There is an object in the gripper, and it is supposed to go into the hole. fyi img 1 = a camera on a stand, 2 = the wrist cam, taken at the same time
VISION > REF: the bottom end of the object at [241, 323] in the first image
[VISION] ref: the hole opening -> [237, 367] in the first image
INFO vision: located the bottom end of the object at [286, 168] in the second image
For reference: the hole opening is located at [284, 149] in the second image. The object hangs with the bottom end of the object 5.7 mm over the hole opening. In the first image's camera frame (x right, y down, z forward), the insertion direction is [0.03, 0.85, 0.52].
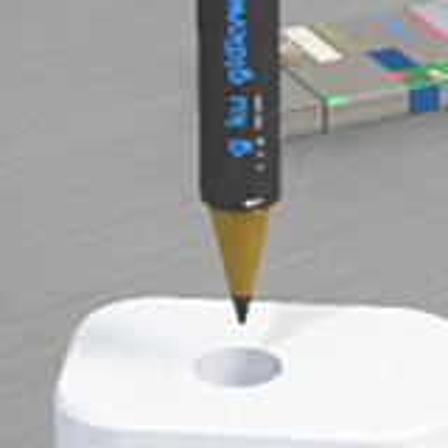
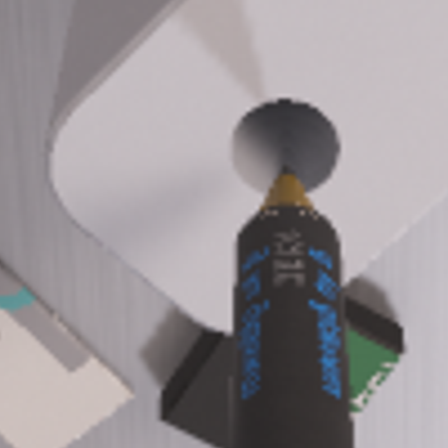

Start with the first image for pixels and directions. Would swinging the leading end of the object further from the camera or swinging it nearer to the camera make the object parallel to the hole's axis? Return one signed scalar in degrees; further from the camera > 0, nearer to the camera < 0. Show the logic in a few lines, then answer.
If it were straight, the object would be seen about 64° from end-on
It's seen about 64° from end-on
Its rear end leans 64 - 64 = 0°
=> 0
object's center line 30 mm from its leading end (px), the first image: [239, 87]
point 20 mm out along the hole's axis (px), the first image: [236, 214]
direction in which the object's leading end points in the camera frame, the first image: [0.03, 0.86, 0.52]
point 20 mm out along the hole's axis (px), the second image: [288, 245]
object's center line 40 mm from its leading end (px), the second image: [291, 392]
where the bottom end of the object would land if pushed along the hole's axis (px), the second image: [285, 143]
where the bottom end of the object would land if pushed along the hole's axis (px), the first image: [242, 365]
